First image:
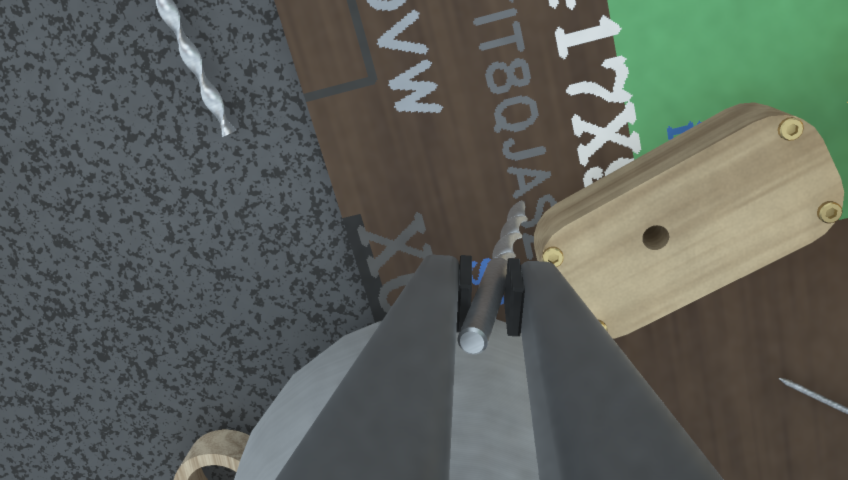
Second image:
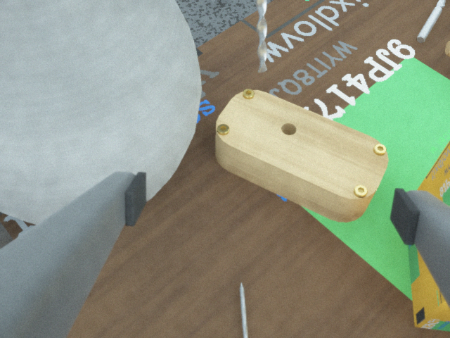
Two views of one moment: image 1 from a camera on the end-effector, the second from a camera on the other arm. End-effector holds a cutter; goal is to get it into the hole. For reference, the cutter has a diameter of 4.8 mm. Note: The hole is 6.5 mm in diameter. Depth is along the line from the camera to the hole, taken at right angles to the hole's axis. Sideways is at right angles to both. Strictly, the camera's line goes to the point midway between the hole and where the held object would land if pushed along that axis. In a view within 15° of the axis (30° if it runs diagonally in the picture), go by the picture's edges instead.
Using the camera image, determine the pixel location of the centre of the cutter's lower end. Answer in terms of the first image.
(520, 209)
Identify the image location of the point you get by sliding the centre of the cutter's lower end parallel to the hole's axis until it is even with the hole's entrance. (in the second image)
(262, 73)
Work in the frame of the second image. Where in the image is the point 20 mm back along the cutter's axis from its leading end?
(261, 33)
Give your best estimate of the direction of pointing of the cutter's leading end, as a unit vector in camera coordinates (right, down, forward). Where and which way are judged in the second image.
[0.07, 0.67, 0.74]
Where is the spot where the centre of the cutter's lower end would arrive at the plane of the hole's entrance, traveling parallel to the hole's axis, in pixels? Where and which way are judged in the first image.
(520, 207)
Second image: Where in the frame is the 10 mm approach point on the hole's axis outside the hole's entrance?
(292, 113)
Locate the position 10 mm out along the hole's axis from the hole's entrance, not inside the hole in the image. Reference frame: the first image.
(666, 252)
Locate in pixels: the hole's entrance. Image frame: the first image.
(655, 237)
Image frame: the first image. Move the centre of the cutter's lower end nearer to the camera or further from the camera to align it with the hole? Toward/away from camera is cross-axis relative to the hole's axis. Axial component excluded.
Further
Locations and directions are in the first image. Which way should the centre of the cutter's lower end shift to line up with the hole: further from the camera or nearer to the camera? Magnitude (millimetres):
22.3 mm further
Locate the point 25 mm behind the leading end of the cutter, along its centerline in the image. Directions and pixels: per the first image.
(507, 245)
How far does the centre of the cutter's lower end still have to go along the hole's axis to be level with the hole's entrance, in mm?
1.6 mm
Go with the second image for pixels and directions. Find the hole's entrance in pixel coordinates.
(288, 129)
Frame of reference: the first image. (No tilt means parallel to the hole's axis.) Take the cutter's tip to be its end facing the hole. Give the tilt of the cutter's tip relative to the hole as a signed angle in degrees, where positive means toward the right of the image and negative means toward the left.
+9°
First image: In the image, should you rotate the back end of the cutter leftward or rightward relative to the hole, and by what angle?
Rightward, 9°
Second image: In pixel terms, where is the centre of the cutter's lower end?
(262, 70)
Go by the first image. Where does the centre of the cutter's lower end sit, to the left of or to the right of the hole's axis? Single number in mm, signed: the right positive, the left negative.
-26.1
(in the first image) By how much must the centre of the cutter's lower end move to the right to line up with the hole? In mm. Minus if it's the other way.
26.1
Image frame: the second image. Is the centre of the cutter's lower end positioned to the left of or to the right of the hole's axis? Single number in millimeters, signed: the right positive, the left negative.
-15.8
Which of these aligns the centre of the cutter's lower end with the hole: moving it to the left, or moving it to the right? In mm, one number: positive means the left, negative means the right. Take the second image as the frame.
-15.8
